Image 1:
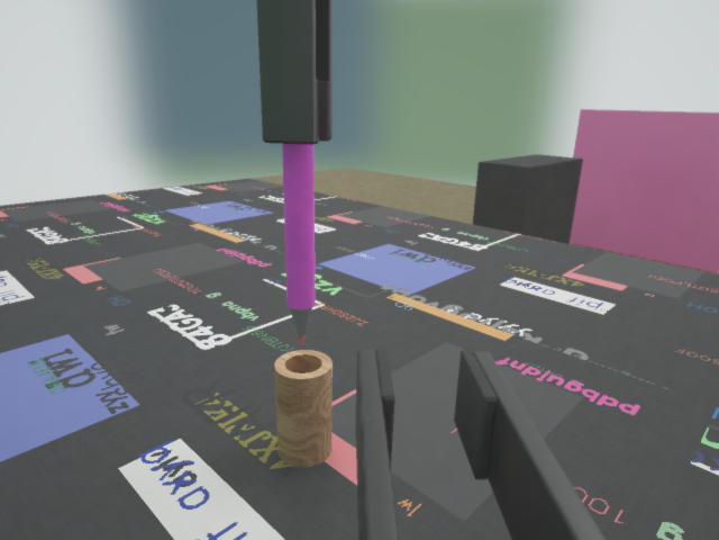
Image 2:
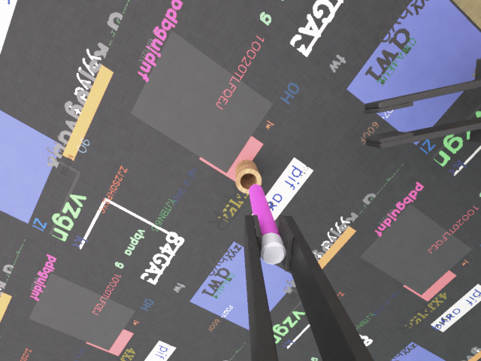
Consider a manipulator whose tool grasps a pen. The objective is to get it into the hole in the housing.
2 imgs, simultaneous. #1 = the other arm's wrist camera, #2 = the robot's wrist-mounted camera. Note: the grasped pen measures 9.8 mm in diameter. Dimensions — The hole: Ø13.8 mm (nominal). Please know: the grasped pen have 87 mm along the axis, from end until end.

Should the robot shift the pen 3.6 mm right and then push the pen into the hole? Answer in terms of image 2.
No. That move goes the wrong way. Move the pen 3.6 mm left. Then slide it straight in.
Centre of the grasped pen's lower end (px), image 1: [302, 344]
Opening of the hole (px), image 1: [303, 363]
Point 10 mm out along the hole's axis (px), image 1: [303, 339]
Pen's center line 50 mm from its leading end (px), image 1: [299, 205]
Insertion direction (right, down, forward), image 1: [-0.02, 0.95, 0.32]
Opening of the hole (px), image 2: [248, 181]
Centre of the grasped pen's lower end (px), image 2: [253, 184]
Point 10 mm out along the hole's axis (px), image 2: [249, 185]
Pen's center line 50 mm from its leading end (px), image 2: [261, 212]
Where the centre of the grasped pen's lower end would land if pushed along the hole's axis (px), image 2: [252, 180]
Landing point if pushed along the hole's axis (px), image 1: [302, 368]
